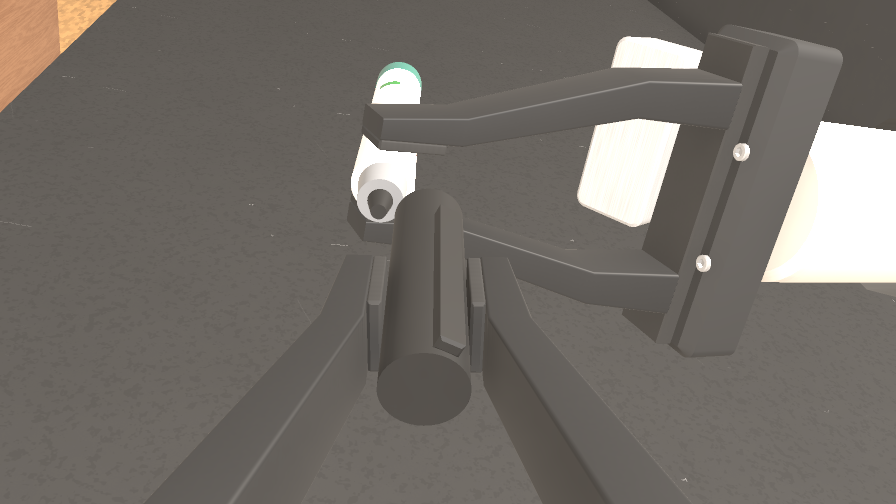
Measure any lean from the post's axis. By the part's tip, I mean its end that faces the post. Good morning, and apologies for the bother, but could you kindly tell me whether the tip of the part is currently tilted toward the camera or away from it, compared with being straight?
Toward
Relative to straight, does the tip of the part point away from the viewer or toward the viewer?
toward
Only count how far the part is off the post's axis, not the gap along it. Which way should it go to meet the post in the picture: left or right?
Left
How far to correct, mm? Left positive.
10.8 mm
